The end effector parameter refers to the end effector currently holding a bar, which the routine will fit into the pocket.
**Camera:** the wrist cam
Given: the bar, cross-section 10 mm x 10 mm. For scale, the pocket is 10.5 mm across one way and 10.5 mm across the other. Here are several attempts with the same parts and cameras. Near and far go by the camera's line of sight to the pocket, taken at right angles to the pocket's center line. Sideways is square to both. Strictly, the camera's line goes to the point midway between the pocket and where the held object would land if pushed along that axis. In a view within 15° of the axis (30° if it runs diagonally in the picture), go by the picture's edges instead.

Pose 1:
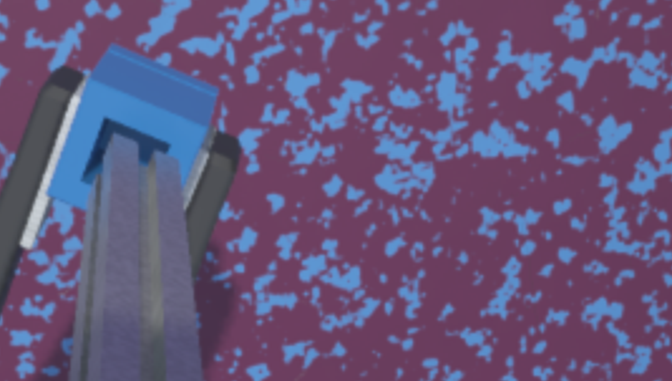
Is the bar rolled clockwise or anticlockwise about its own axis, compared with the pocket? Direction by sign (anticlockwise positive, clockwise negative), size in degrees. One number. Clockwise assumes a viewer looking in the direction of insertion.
-1.0
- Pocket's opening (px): x=125, y=162

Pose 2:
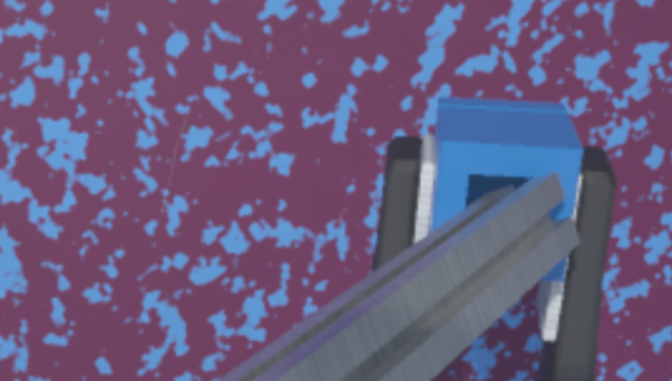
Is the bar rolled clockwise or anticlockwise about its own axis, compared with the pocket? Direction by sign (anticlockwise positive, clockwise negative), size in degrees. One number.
26.4
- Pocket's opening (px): x=503, y=213
